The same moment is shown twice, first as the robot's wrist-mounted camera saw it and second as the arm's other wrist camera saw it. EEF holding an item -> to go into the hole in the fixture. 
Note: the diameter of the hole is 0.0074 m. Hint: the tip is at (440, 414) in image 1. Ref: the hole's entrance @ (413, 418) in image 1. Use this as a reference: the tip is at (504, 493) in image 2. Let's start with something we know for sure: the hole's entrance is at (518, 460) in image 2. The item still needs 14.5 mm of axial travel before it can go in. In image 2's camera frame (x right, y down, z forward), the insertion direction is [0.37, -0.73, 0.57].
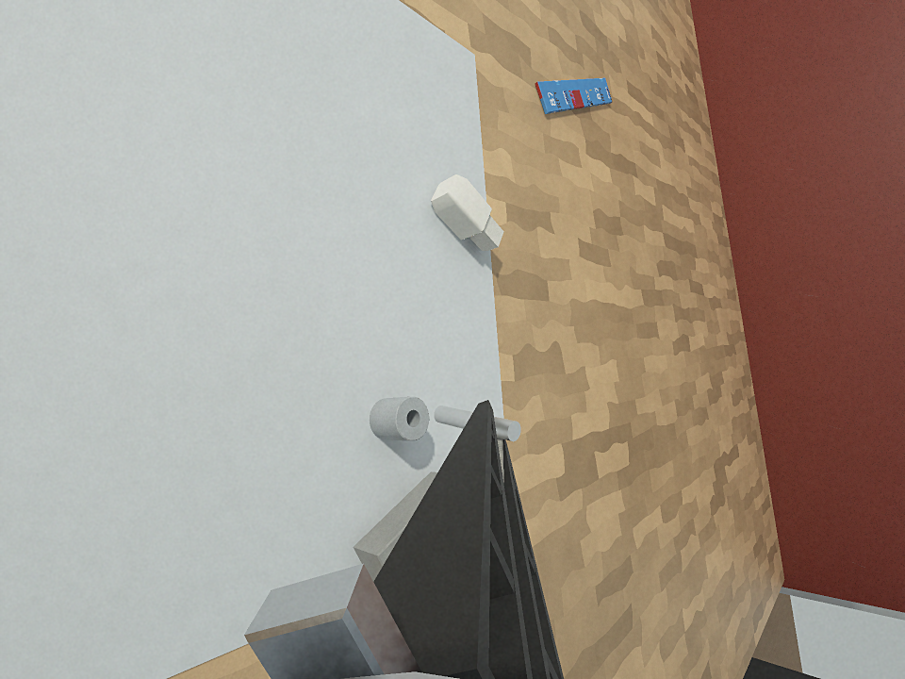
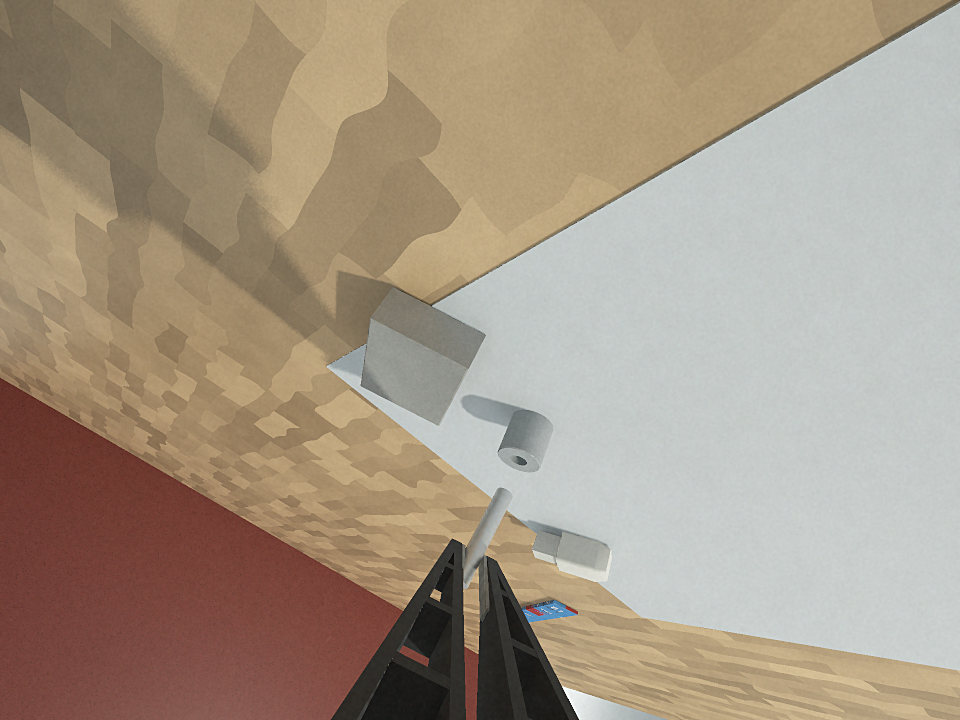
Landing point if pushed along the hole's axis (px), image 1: (417, 414)

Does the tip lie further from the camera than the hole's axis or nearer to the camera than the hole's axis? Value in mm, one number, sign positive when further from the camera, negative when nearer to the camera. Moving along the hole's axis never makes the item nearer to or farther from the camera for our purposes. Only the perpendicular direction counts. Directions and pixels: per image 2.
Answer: 3.1

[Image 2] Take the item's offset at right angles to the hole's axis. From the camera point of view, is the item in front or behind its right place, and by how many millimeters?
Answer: Behind, 3.1 mm
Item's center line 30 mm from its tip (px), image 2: (471, 558)

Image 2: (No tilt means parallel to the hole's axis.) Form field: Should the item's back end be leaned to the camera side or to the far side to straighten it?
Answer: The back end should be leaned 8° to the far side.

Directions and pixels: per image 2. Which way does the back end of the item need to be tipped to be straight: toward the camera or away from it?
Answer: The back end needs to be tipped away from the camera.
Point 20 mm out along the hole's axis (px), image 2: (502, 503)
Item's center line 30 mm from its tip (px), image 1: (493, 426)

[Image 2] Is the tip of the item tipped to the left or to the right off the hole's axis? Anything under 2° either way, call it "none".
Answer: Right

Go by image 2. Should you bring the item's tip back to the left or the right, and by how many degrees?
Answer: The left, 6°
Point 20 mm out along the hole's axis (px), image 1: (445, 418)
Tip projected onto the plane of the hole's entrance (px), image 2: (516, 463)
